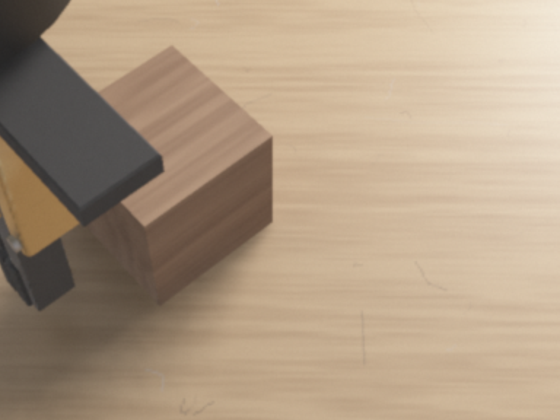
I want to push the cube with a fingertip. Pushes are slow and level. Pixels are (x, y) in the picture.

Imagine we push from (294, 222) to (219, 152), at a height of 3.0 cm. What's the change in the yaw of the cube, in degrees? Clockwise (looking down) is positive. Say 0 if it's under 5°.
-25
